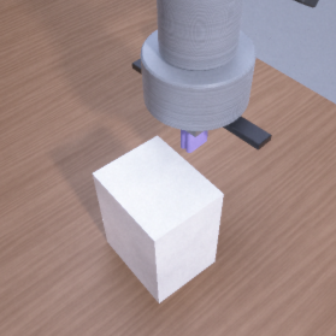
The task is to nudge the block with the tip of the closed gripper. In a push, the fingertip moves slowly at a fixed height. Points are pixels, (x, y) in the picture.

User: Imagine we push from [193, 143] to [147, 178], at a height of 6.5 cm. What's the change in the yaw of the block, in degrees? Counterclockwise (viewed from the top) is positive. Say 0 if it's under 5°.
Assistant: 27

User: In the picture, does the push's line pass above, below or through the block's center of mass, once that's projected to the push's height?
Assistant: Above it

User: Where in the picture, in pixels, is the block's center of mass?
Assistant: [158, 220]

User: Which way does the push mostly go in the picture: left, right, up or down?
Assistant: left
